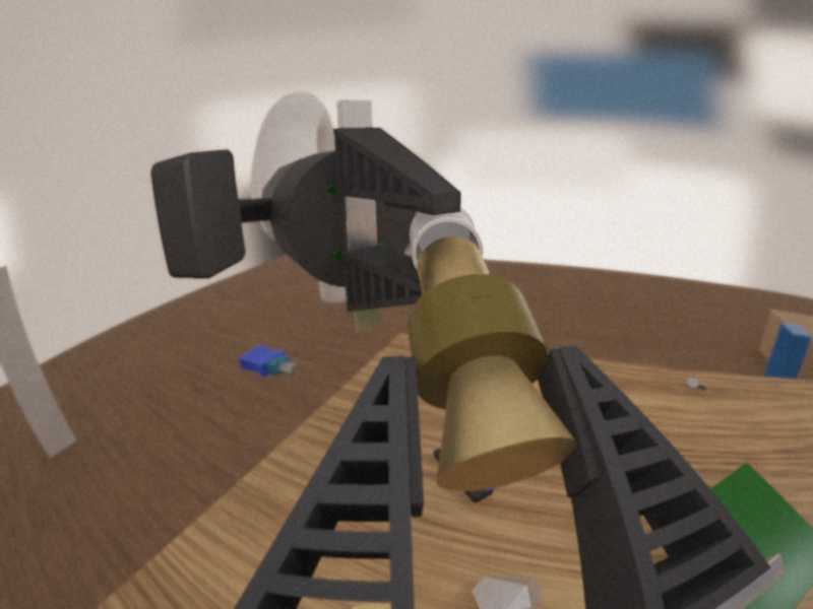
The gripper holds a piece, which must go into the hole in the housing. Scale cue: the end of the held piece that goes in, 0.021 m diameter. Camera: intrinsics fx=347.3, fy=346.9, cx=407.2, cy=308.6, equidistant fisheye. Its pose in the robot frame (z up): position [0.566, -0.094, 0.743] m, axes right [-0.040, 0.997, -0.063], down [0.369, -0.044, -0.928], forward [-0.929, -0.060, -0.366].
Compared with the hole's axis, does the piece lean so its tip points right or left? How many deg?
2 degrees left
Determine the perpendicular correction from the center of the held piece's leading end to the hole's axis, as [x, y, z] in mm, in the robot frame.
[0.1, 0.1, 1.8]
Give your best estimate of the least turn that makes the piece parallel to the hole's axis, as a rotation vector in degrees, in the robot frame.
[0, -20, -7]
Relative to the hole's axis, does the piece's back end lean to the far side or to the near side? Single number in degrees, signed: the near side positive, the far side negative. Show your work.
Tip at (448, 262)
50 mm back along its center line: (489, 397)
If it were straight, that would be at (468, 341)
The difference has a component of 68.8 px to the far side
At about 3.8 px/mm, that's 68.8 / 3.8 = 18.1 mm
Its back end leans asin(18.1 / 50) = 21° that way, so its tip points to the near side
Answer: -21
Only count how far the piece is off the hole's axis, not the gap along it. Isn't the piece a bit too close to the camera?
No
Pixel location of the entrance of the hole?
(448, 253)
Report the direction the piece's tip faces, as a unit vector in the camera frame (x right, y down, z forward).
[-0.10, -0.71, 0.70]
